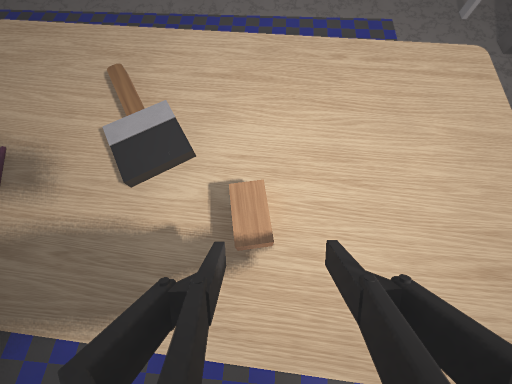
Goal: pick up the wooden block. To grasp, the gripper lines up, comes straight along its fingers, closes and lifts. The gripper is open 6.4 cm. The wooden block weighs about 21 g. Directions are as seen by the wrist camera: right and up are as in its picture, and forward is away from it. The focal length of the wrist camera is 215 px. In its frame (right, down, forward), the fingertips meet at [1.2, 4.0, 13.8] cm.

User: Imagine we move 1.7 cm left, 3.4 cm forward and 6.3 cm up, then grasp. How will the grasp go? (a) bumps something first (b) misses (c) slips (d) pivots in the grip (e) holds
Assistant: b

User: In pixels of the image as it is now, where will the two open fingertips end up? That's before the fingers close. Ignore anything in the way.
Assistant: [210, 163] and [290, 162]

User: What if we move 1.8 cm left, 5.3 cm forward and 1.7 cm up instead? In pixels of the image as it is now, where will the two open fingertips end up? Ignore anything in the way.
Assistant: [213, 217] and [285, 216]

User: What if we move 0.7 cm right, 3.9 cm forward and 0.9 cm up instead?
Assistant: [241, 229] and [319, 228]
